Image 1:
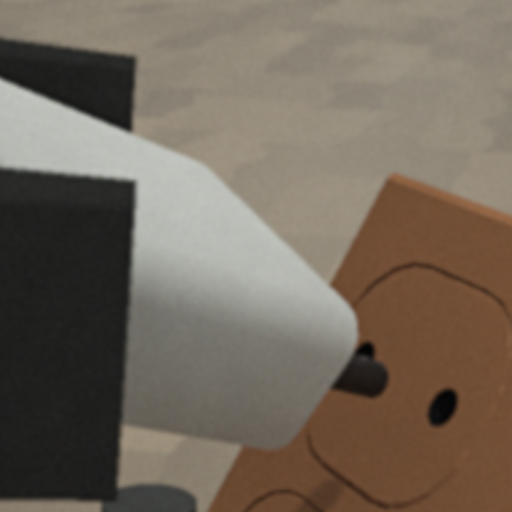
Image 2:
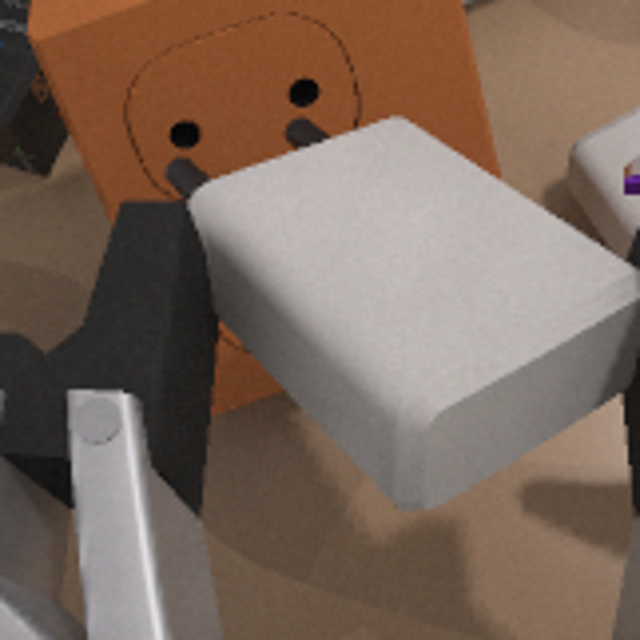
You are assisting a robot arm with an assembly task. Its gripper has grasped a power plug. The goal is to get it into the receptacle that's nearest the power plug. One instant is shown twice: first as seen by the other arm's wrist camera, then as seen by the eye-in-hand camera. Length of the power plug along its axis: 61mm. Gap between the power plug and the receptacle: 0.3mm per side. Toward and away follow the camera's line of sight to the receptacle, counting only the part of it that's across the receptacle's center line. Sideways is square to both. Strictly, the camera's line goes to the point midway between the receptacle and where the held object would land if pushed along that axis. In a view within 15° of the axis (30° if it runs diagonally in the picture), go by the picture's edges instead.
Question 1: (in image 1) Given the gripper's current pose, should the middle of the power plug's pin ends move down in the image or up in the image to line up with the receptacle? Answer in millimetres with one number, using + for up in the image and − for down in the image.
-1.1
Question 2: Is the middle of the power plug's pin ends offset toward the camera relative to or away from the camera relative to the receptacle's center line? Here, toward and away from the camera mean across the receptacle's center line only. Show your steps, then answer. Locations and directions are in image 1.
Image 1: leading end at [326, 331], receptacle at [400, 382]
Image 2: leading end at [238, 148], receptacle at [244, 113]
Let g be the gap along the axis, d the offset away from image 1's camera, and s the offset downward in image 1
s ≈ -1.1 mm
In image 1 it looks 10.6 mm out along the axis: 0.8 g + 0.61 d = 10.6
In image 2 it looks -2.4 mm across the axis (right is positive): -1.0 d + 0.03 s = -2.4
Solving: g = 11.4 mm, d = 2.4 mm
Answer: away
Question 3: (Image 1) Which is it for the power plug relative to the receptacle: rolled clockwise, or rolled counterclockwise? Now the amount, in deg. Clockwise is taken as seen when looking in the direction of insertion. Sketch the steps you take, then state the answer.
Across its leading end, its midline runs from [317, 345] to [336, 317]
Matched to the receptacle, that would run from [319, 347] to [334, 315]
So it's rolled about 14° clockwise
Answer: 14° clockwise
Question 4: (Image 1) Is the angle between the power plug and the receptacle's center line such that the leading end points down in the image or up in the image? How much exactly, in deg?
7° up
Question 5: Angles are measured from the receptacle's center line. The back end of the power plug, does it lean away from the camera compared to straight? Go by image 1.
No
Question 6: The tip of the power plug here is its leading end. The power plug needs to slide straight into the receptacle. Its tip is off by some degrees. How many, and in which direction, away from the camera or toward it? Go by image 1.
20 degrees, away from the camera.
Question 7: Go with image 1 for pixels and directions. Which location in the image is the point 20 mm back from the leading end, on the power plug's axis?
[217, 299]
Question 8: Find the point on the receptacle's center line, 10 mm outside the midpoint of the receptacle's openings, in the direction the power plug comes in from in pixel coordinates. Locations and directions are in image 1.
[341, 350]
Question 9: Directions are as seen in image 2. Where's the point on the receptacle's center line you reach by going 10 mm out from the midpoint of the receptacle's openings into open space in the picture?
[255, 144]
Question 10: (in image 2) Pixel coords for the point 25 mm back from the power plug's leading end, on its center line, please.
[338, 233]
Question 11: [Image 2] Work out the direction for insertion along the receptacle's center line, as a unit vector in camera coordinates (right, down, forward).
[-0.30, -0.42, 0.86]
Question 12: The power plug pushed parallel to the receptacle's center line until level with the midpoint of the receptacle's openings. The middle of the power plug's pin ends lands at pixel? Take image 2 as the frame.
[227, 113]
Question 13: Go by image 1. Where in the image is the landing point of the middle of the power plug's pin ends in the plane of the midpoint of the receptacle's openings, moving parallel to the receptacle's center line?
[394, 368]
